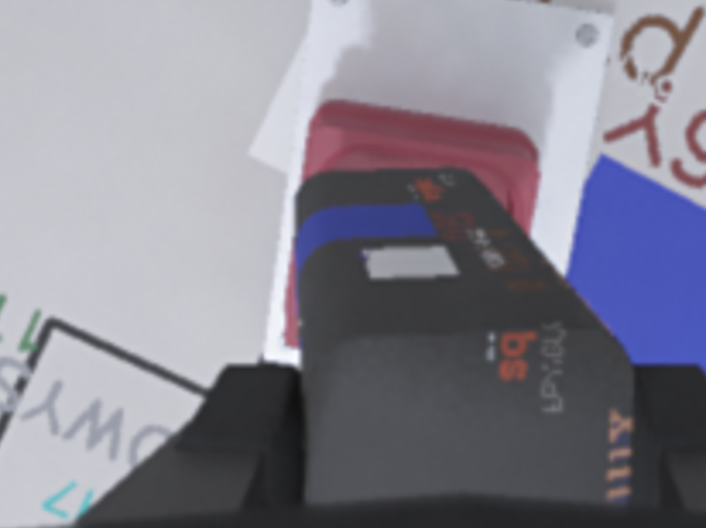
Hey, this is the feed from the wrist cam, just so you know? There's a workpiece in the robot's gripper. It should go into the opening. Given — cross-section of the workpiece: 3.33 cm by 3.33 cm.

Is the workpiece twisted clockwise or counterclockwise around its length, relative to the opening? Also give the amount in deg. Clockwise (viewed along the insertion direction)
counterclockwise, 9.5°

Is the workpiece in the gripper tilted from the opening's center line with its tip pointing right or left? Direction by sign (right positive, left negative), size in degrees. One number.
-6.1

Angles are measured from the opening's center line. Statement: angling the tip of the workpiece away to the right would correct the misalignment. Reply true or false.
true

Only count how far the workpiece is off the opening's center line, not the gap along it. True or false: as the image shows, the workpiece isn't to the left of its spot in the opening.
False

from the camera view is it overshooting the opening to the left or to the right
to the left

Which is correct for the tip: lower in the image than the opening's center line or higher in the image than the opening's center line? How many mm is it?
higher, 8.9 mm

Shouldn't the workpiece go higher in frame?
No

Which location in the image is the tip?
[392, 263]

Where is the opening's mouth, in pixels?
[410, 256]

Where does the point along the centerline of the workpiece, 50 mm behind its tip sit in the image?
[428, 363]

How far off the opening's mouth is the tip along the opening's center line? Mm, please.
Unclear from nearly end-on: roughly 30 to 55 mm. A look from the side would settle it.

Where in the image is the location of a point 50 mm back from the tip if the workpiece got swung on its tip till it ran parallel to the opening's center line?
[387, 358]

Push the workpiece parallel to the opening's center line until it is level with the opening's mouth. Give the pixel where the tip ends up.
[394, 214]

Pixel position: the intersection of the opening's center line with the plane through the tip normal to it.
[411, 313]
